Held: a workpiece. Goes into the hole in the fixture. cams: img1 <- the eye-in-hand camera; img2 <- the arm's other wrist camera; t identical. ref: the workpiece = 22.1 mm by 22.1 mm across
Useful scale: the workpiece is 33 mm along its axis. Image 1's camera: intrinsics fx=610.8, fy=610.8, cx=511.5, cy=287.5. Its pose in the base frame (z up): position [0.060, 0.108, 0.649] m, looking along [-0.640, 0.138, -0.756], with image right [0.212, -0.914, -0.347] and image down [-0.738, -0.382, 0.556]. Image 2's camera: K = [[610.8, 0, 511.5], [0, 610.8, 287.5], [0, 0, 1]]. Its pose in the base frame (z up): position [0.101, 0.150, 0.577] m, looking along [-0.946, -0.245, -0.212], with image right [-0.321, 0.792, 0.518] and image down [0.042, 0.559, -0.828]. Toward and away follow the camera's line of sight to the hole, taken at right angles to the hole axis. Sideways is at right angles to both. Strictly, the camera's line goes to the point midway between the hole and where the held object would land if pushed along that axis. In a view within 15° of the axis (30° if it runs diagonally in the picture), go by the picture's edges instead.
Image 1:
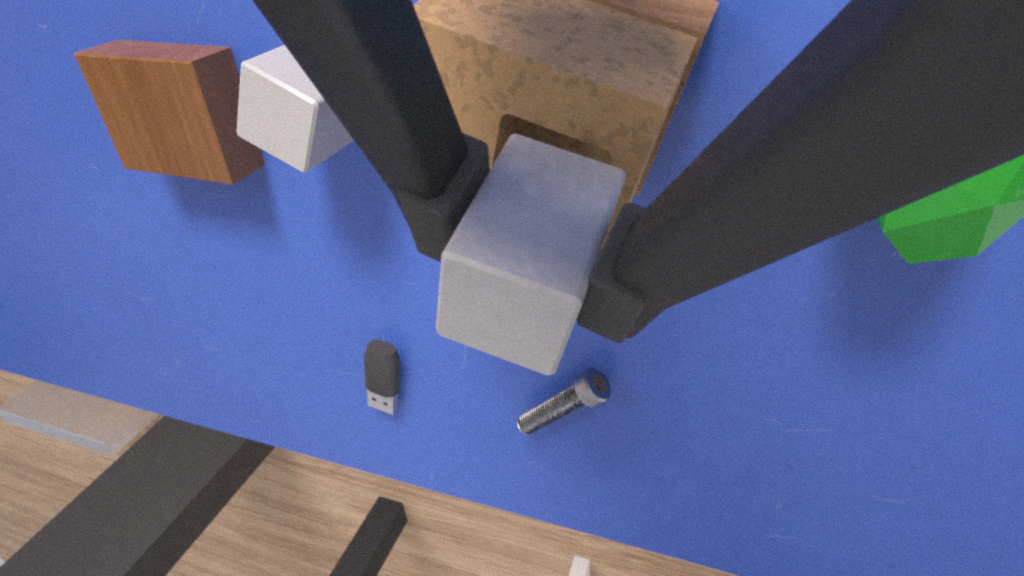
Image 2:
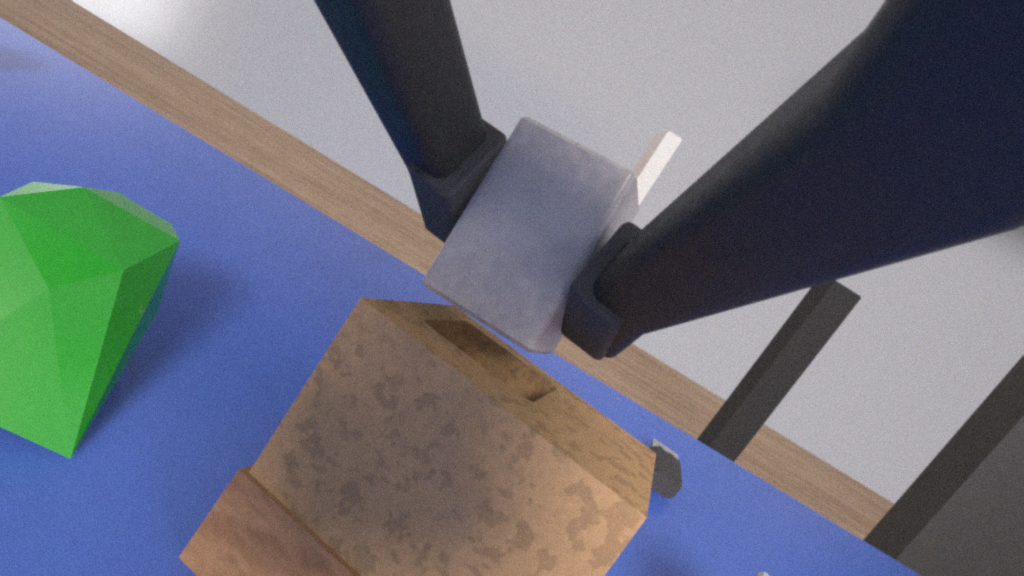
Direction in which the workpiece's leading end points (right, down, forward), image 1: [0.32, -0.71, 0.62]
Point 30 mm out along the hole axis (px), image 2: [589, 215]
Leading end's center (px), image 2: [489, 322]
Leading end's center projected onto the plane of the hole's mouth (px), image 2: [475, 344]
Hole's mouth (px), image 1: [544, 180]
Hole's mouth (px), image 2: [494, 356]
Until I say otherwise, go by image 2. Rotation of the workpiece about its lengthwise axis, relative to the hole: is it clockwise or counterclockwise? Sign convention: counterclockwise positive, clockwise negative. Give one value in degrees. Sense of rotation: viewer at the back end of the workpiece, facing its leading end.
0
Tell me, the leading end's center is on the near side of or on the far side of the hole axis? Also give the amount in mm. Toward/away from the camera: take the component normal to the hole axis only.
Near side, 1 mm
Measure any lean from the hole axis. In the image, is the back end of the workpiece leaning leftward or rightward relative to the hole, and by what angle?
Leftward, 3°
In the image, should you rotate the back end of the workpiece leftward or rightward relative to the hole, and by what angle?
Rightward, 3°
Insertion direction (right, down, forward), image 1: [0.37, -0.64, 0.67]
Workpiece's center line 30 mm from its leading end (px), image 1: [506, 308]
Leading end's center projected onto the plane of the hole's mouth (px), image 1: [564, 181]
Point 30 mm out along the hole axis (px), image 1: [485, 273]
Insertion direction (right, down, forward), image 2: [-0.55, 0.83, 0.10]
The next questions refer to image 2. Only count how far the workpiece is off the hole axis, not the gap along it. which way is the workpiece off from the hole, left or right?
left
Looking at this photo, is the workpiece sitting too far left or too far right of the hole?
It's sitting too far left.
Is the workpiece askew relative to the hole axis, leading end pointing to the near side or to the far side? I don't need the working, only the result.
Near side
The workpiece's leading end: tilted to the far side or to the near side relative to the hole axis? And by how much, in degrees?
Near side, 5°
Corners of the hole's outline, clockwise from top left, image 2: [421, 319], [466, 320], [558, 388], [531, 403]
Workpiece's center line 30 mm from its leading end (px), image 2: [577, 177]
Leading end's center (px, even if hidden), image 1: [557, 194]
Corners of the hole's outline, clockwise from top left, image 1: [502, 111], [614, 153], [583, 242], [485, 203]
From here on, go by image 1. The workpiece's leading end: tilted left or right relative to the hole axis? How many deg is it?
Left, 5°
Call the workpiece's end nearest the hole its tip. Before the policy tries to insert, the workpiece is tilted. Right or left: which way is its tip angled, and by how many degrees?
Left, 5 degrees
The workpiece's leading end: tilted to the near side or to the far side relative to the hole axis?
Near side
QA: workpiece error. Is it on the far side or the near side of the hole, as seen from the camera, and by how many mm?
Near side, 2 mm
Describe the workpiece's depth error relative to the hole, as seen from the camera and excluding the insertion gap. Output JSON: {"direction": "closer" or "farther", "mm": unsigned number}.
{"direction": "closer", "mm": 2}
